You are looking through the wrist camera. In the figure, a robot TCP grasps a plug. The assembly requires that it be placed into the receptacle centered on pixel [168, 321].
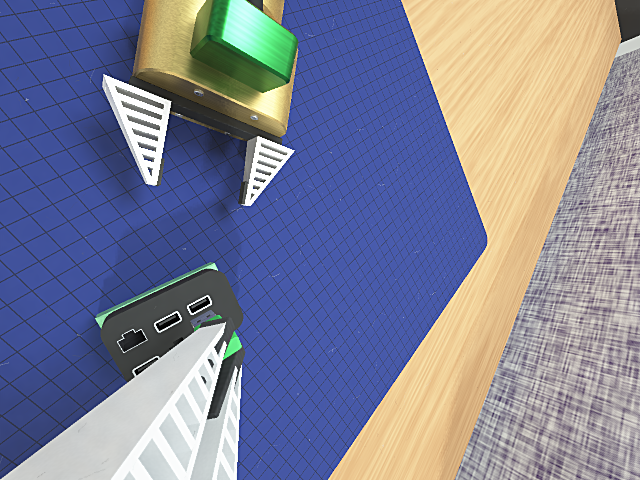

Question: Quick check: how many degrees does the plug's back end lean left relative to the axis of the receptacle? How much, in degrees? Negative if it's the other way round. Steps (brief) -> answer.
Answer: Tip at x=202, y=318
30 mm back along its center line: x=220, y=340
If it were straight, that would be at x=215, y=331
The difference has a component of 4.5 px right
At about 2.2 px/mm, that's 4.5 / 2.2 = 2.0 mm
Its back end leans asin(2.0 / 30) = 4° that way, so its tip points left
Final answer: -4
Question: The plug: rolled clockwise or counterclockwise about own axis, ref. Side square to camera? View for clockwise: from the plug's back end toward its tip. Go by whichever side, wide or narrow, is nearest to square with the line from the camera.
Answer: Clockwise
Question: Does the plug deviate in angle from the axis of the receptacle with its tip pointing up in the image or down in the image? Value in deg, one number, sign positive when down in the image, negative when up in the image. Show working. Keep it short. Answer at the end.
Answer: Tip at x=202, y=318
30 mm back along its center line: x=220, y=340
If it were straight, that would be at x=215, y=331
The difference has a component of 10.1 px down in the image
At about 2.12 px/mm, that's 10.1 / 2.12 = 4.8 mm
Its back end leans asin(4.8 / 30) = 9° that way, so its tip points up in the image
Final answer: -9
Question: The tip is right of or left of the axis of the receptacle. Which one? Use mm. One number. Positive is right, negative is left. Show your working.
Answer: Tip at x=202, y=318, receptacle at x=168, y=321
Gap along the axis ≈ 25.3 mm
Pushed straight in, it lands at x=193, y=309
Its miss has a component of 25.5 px right
Scale that way ≈ 1.79 px/mm
Offset = 25.5 / 1.79 = 14.2 mm
Final answer: 14.2
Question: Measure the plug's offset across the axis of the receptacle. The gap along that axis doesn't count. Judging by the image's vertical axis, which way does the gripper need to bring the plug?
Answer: Down
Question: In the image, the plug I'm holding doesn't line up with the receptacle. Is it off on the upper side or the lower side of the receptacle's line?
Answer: upper
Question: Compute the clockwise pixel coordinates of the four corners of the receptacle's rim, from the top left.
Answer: x=155, y=324, x=177, y=312, x=180, y=319, x=159, y=331
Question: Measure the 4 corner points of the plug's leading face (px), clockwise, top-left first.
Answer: x=190, y=320, x=211, y=309, x=213, y=315, x=193, y=327
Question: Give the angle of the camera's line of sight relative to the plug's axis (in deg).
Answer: 27°
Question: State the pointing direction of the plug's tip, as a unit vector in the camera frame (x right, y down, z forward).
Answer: [-0.61, -0.14, 0.78]
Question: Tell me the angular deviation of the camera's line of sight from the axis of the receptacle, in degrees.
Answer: 15°
